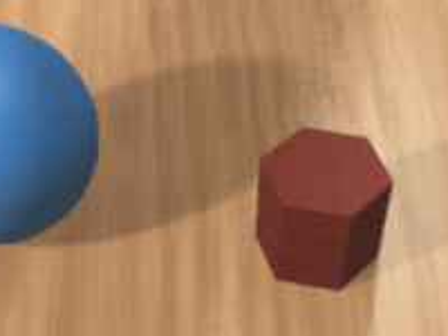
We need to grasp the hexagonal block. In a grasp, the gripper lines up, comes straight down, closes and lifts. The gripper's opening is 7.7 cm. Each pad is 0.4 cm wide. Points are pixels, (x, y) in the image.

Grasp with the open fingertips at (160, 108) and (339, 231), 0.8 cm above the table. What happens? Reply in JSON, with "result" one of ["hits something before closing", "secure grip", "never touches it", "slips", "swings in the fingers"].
{"result": "hits something before closing"}
